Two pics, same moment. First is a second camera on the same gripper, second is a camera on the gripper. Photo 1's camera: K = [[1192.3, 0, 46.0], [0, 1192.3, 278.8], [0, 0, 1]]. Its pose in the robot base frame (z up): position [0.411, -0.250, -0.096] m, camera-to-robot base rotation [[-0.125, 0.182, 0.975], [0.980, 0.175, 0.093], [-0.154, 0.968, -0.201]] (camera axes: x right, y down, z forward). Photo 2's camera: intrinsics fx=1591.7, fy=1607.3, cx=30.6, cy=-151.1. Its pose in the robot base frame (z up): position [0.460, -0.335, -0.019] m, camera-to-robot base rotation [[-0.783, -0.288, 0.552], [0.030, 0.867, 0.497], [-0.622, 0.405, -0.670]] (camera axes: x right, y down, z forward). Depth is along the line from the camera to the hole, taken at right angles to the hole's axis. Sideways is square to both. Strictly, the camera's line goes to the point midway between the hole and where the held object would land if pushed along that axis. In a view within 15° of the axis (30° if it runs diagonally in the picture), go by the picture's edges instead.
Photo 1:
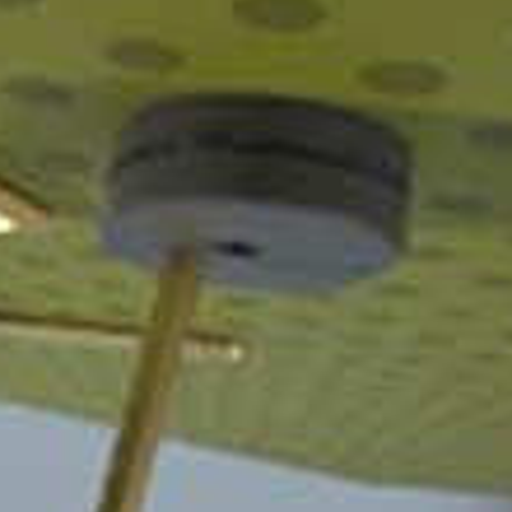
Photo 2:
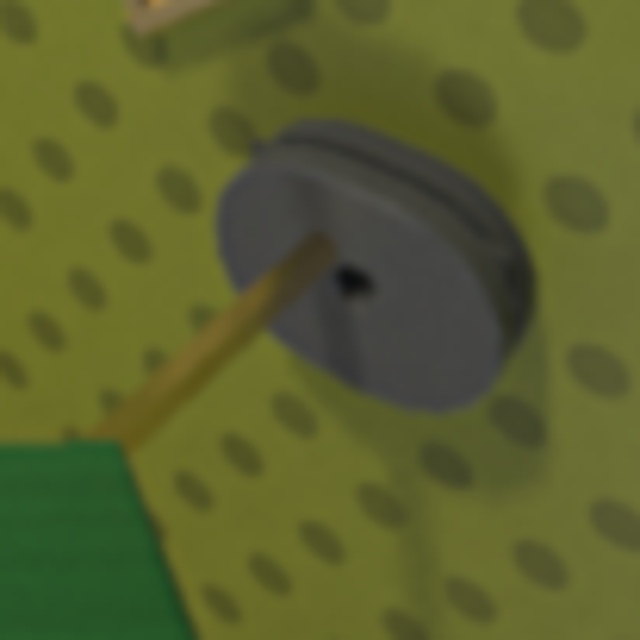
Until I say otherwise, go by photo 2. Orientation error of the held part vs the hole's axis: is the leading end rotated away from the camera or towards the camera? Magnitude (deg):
6° away

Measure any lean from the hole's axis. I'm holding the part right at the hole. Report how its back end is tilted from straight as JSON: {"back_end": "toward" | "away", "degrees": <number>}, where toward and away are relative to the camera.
{"back_end": "toward", "degrees": 6}

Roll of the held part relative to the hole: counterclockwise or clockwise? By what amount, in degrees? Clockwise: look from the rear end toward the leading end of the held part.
Hard to tell from this view: somewhere between 27° clockwise and 6° counterclockwise. A closer look or another angle would help.

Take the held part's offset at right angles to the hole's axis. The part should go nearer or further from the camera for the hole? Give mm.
Further, 1.6 mm.

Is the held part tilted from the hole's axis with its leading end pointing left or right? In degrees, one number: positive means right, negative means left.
4

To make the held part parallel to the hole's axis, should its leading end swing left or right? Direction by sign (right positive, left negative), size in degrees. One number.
-4

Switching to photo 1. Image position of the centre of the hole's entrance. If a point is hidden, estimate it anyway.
[233, 249]

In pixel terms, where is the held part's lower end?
[187, 254]

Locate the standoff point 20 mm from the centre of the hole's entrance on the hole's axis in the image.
[203, 489]

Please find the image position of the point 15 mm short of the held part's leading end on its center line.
[141, 422]

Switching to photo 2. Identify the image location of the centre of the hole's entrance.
[354, 286]

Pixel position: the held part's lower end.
[323, 247]

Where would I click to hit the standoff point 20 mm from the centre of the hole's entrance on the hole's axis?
[238, 426]

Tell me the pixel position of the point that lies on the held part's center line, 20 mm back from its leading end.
[201, 359]

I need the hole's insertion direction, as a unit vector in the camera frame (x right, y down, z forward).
[0.62, -0.41, 0.67]

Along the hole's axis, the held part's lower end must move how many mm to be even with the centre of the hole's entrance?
0.4 mm

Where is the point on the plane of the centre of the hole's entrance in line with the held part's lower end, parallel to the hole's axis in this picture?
[324, 245]

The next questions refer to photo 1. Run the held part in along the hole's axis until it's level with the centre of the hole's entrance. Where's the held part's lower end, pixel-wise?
[187, 250]
